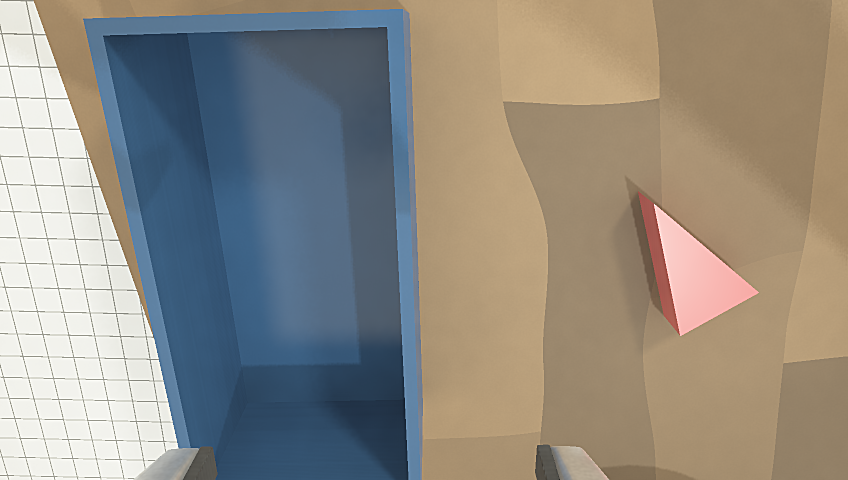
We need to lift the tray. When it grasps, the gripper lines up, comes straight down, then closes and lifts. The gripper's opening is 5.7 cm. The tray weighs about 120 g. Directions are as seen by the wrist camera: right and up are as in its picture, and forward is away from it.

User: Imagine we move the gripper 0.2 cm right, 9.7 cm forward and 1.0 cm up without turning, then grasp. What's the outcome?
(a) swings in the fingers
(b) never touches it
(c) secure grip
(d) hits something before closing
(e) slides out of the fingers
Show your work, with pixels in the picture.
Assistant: Open fingertips: [324, 324] and [487, 323]
Their height above the table: 2.9 cm
Way in: clear.
The fingers overlap it by 2.7 cm from their tips.
Width at the pads: 0.3 cm
Once gripped, the pads press on it head-on.
Weight: about 120 g
Center of mass: [303, 256], 4.4 cm horizontally from the middle of where it's gripped
The pads can hold that.
Answer: c
